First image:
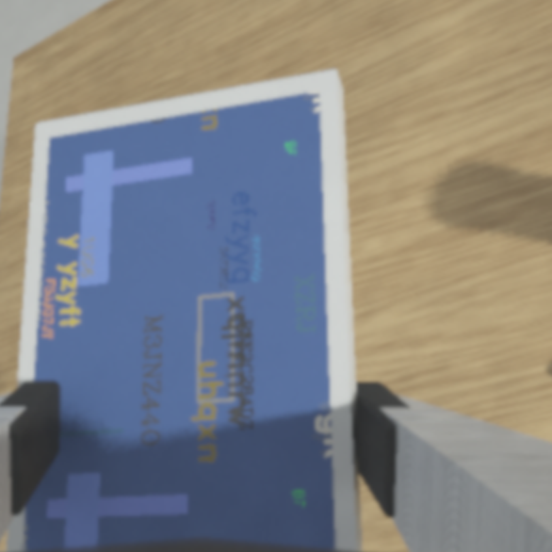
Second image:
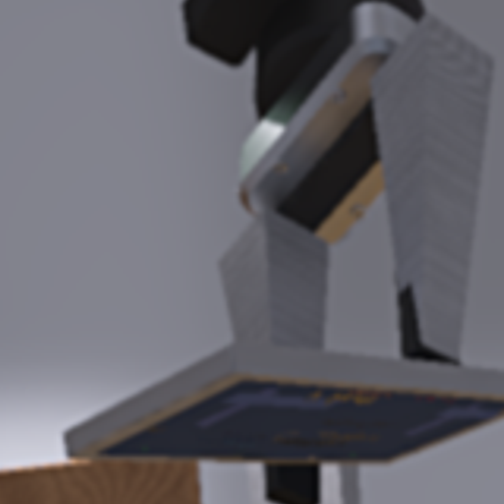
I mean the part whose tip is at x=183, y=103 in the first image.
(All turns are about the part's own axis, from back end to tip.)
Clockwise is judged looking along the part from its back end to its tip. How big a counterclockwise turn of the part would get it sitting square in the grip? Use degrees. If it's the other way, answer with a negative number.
-18
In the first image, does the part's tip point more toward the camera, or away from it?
Away
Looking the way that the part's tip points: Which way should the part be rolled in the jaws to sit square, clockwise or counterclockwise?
Clockwise
